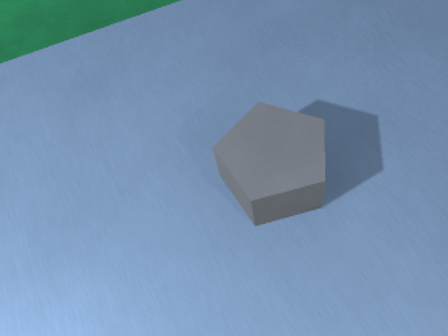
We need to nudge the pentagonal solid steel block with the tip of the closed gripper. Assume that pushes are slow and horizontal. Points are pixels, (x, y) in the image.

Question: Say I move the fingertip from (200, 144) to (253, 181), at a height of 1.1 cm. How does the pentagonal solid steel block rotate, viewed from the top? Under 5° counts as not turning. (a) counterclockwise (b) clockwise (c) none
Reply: a
